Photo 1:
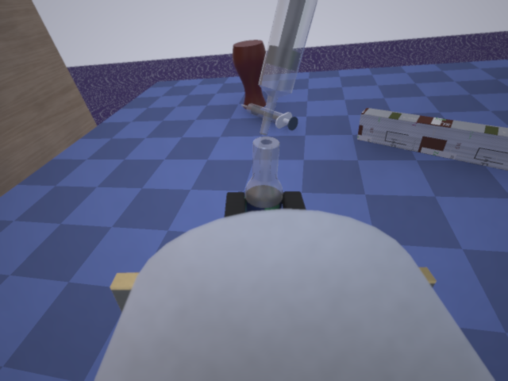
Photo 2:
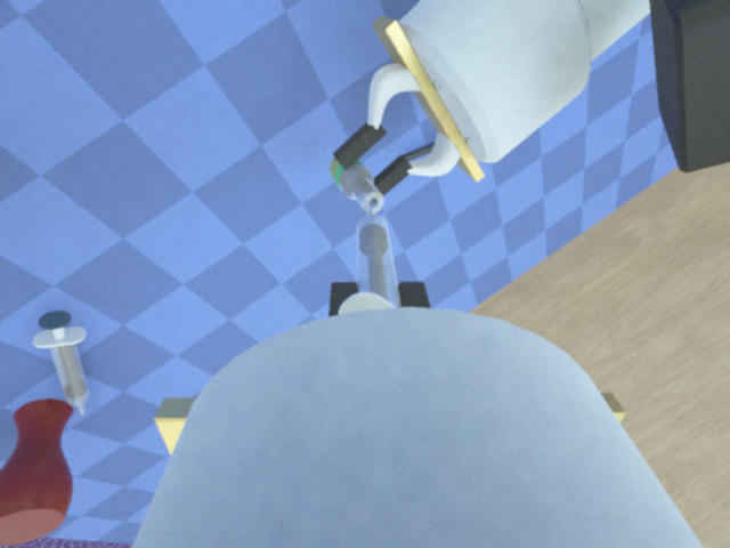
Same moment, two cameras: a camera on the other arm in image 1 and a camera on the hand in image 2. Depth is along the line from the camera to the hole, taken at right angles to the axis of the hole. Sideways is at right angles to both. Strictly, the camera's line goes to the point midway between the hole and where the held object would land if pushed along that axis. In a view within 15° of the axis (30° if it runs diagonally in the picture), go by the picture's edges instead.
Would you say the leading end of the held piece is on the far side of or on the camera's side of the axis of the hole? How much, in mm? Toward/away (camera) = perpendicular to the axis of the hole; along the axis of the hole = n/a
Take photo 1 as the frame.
far side, 3.5 mm

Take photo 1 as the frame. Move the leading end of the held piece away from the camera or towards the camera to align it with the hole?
towards

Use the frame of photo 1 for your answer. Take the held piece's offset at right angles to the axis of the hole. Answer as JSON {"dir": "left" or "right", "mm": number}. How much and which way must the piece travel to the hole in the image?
{"dir": "right", "mm": 1.4}

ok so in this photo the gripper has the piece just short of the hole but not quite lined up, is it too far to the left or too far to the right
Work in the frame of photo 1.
too far to the left

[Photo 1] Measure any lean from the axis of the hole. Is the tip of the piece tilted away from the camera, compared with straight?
No

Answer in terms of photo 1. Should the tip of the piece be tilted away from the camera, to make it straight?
Yes

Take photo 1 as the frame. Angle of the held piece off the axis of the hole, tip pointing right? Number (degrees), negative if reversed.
-12

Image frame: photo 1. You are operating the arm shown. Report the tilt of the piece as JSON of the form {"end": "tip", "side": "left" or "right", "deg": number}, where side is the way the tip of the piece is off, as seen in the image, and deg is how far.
{"end": "tip", "side": "left", "deg": 12}

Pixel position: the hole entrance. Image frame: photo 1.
[266, 141]

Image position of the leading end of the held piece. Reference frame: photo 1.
[263, 134]

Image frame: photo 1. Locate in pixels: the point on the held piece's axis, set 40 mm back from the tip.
[290, 27]

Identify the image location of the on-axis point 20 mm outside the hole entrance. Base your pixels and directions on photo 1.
[268, 93]

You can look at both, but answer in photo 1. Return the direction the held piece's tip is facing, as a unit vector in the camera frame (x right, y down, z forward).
[-0.23, 0.89, 0.40]

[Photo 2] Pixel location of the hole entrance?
[373, 202]

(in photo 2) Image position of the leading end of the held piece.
[370, 211]

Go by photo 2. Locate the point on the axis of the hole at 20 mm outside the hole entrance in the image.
[389, 221]

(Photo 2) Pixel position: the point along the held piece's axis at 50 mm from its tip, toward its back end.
[375, 266]

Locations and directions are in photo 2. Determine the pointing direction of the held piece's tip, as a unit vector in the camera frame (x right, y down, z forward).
[-0.02, -0.54, 0.84]

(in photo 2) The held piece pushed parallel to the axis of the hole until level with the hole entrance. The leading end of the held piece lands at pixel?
[369, 209]

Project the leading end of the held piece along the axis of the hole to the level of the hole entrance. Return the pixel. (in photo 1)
[263, 138]
